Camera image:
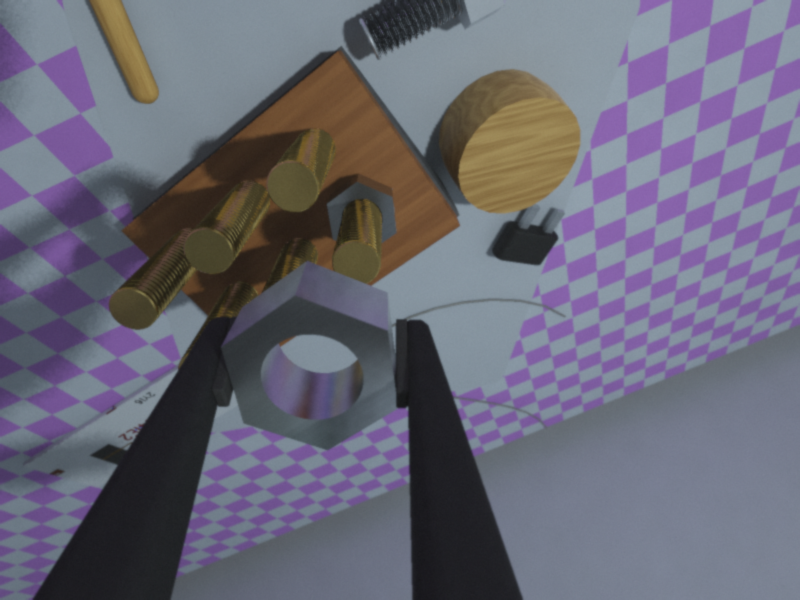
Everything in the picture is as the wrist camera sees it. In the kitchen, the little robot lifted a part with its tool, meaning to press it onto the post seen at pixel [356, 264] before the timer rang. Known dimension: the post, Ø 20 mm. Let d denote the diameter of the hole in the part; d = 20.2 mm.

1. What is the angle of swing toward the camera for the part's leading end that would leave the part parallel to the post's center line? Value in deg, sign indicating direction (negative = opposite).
+1

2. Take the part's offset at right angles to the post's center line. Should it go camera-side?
No.
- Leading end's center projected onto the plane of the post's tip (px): x=348, y=214

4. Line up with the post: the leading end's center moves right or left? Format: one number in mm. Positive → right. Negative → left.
+6

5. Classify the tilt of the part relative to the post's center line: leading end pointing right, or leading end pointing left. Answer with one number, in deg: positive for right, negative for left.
0
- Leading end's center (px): x=321, y=335
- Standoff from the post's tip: 90 mm
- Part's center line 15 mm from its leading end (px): x=313, y=373
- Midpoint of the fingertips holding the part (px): x=320, y=325
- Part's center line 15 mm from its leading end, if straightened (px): x=313, y=373
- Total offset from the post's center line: 21 mm
